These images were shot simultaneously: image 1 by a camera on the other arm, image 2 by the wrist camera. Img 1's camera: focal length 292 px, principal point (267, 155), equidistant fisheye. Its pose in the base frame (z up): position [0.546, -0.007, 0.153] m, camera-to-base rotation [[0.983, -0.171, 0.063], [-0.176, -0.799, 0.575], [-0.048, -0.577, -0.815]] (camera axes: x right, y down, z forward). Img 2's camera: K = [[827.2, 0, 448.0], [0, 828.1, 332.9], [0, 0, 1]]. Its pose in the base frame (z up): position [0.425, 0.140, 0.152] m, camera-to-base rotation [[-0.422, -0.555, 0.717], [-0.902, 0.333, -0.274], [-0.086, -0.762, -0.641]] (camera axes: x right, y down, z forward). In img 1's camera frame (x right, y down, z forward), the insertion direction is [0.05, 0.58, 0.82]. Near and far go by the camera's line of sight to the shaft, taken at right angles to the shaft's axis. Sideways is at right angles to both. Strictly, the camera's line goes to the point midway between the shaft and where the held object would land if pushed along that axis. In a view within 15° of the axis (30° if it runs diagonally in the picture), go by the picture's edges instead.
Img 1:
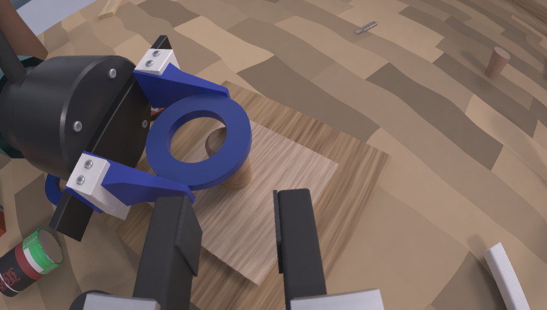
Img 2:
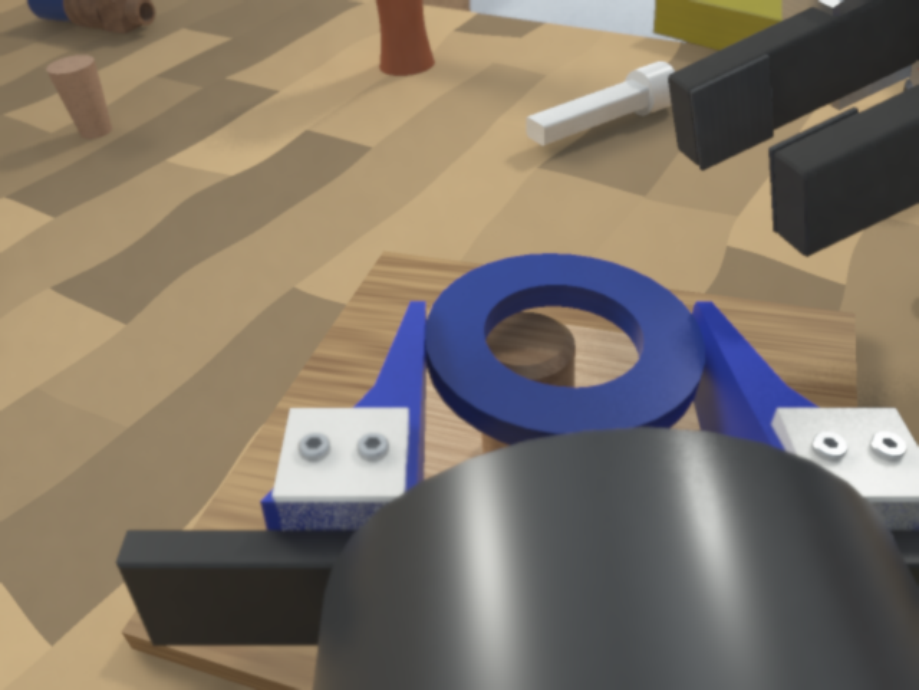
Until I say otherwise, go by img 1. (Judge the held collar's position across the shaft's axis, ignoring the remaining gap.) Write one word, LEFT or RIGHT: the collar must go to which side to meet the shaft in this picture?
RIGHT
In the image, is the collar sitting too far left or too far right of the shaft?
Left
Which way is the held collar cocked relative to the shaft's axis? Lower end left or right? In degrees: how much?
3° right
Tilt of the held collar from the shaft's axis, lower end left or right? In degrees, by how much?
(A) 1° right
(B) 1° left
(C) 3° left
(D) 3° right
D
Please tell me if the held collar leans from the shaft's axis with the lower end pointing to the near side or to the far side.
Far side
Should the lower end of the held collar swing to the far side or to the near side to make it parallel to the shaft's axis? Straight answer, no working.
Near side
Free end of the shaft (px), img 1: (224, 140)
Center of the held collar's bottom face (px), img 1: (199, 141)
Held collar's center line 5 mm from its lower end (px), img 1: (196, 135)
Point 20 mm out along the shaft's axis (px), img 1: (217, 111)
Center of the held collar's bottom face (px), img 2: (560, 355)
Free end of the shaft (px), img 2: (523, 337)
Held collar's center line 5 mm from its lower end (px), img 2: (563, 334)
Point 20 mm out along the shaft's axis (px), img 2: (520, 254)
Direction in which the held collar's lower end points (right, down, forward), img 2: [0.00, 0.76, 0.64]
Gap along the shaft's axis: 3.8 mm
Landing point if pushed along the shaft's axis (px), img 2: (560, 370)
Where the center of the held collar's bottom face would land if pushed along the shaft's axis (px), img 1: (200, 146)
